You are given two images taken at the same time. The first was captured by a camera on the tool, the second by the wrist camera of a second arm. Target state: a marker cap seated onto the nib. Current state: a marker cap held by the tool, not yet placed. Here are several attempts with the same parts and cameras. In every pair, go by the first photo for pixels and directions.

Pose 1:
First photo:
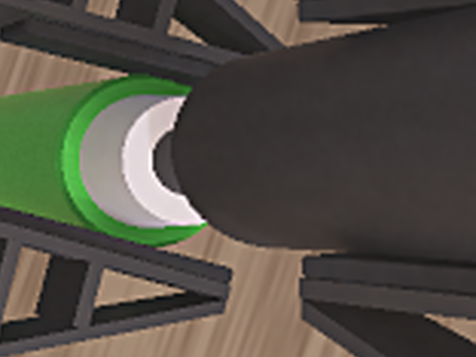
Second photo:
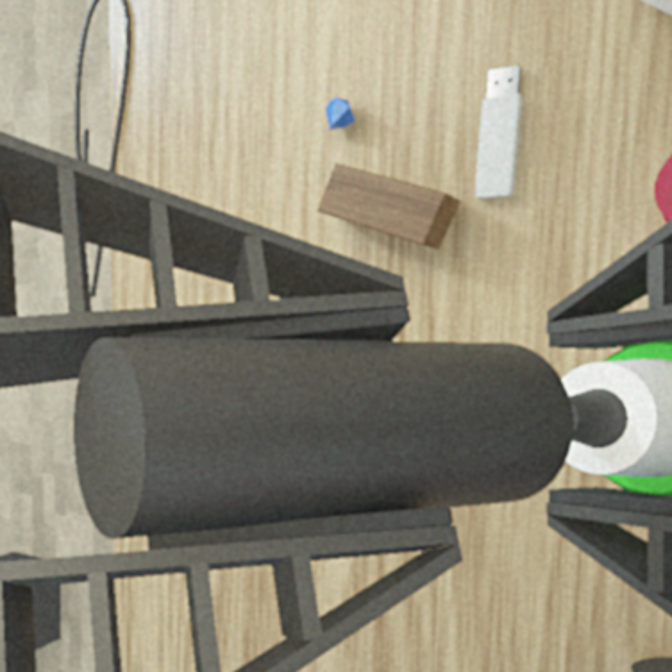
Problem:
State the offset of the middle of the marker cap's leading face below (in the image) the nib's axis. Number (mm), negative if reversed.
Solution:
-1
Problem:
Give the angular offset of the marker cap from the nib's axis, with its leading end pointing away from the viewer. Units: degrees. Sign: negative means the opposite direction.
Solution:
0
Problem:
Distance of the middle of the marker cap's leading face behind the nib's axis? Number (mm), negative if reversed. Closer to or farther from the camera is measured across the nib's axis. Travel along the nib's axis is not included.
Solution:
-1

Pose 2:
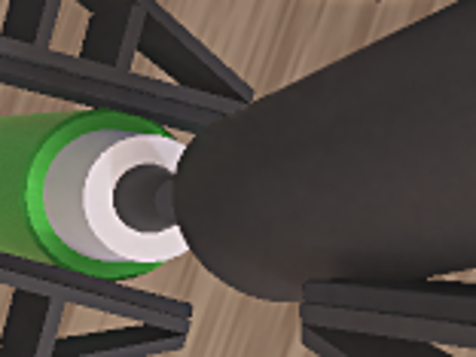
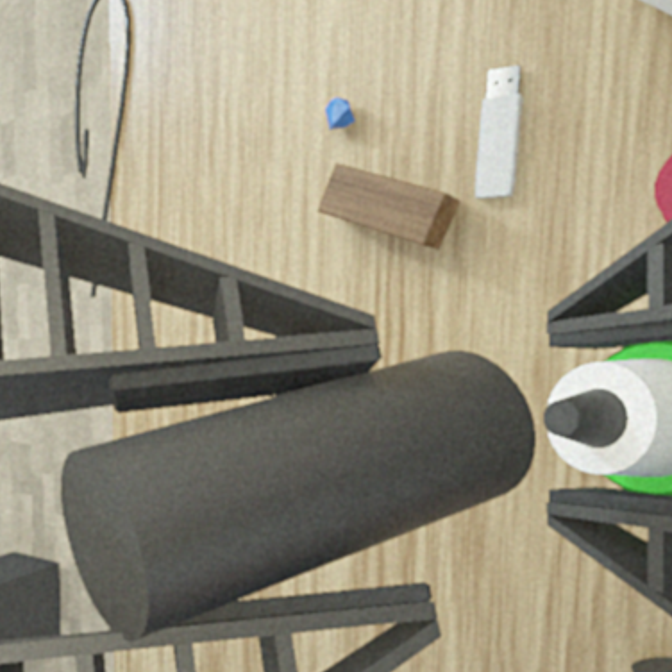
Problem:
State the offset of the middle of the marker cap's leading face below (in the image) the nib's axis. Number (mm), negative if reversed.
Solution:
0
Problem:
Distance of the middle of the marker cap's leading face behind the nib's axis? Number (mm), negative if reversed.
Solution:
+2

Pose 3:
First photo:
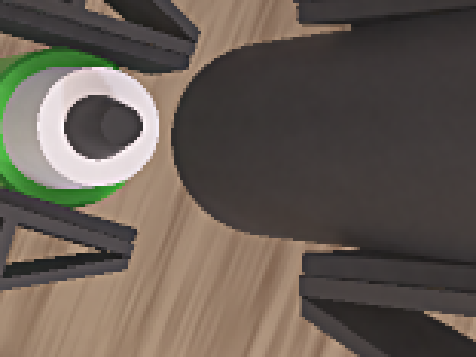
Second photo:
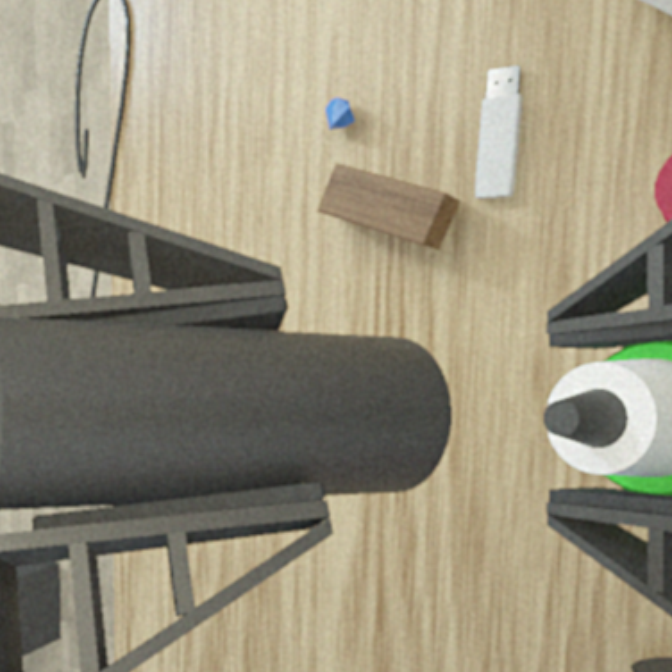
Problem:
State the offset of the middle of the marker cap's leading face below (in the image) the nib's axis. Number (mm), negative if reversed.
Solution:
+2
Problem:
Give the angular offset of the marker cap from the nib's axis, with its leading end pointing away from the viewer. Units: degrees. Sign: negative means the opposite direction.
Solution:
0
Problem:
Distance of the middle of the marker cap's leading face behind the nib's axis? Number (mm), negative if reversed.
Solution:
+4
